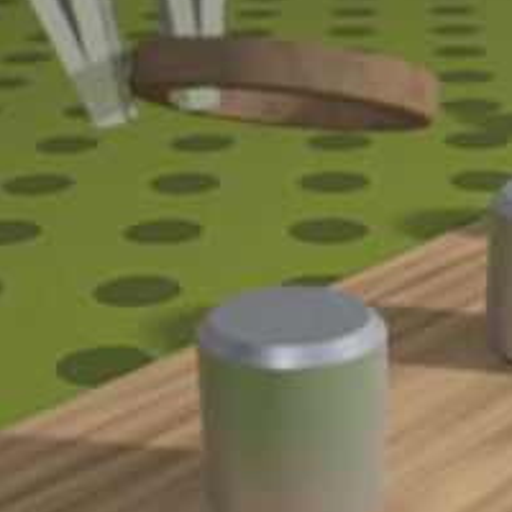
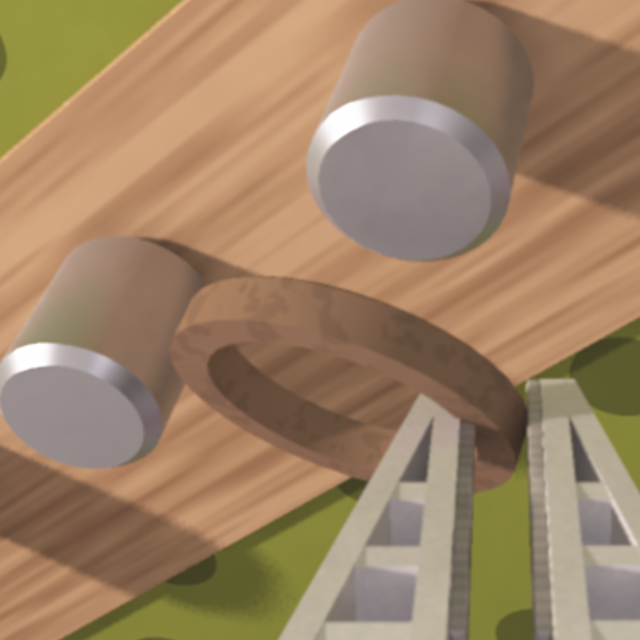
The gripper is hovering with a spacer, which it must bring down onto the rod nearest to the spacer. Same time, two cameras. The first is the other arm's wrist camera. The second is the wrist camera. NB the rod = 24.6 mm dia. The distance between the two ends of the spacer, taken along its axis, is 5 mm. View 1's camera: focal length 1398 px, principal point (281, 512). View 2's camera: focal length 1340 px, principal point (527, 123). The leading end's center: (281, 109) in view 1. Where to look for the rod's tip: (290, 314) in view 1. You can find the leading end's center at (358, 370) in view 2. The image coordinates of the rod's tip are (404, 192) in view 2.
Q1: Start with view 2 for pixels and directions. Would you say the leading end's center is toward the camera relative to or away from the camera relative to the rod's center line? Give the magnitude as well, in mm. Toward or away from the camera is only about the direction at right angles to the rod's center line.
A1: away, 4 mm
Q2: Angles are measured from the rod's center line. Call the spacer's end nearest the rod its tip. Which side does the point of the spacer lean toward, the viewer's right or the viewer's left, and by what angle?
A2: The viewer's right, 3.5°
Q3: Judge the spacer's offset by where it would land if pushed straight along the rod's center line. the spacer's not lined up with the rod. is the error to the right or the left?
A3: to the right
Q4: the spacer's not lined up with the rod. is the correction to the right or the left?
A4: to the left
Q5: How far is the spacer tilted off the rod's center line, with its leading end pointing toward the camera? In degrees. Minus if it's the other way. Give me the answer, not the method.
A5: 21.7
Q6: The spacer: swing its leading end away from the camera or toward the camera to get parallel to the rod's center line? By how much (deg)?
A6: away, 21.7°
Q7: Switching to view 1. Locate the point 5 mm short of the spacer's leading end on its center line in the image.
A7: (285, 67)
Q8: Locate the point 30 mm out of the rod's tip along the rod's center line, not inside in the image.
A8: (283, 75)
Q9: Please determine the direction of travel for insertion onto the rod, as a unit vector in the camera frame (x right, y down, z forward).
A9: [0.03, 0.87, 0.50]
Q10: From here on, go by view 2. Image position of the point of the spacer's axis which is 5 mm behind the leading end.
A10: (341, 414)
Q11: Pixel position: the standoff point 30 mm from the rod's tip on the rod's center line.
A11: (344, 375)
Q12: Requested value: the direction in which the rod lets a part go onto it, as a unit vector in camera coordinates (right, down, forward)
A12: [0.12, -0.56, 0.82]
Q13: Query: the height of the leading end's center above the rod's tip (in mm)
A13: 25 mm
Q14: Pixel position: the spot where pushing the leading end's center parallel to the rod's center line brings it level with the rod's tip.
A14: (405, 221)
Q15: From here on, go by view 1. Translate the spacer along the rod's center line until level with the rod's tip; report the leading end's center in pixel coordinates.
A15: (286, 302)
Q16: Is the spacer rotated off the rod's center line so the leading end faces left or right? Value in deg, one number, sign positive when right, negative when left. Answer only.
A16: -7.4
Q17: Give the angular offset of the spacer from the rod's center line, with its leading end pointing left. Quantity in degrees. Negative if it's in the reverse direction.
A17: 7.4
